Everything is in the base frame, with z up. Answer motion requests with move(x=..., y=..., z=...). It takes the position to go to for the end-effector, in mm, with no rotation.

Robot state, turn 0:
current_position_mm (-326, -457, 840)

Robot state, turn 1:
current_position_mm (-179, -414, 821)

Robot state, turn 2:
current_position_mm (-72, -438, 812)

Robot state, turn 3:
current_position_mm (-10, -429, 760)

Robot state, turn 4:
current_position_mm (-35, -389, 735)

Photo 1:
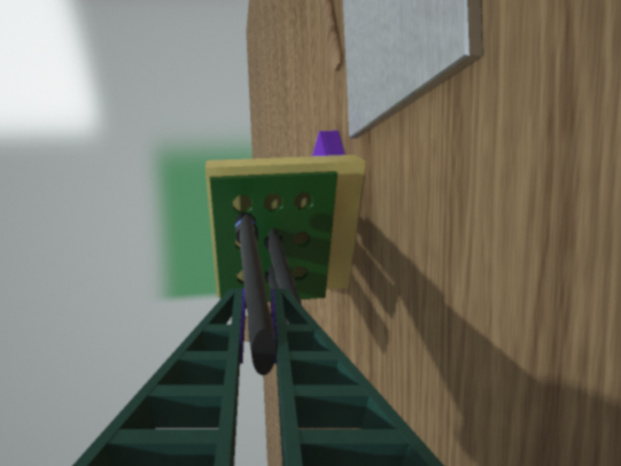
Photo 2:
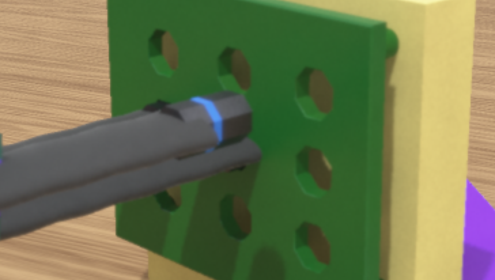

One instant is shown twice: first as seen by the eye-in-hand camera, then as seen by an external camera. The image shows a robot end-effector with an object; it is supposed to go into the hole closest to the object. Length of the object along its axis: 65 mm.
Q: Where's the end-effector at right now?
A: (-35, -389, 735)
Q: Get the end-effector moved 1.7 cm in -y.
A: move(x=-35, y=-406, z=735)
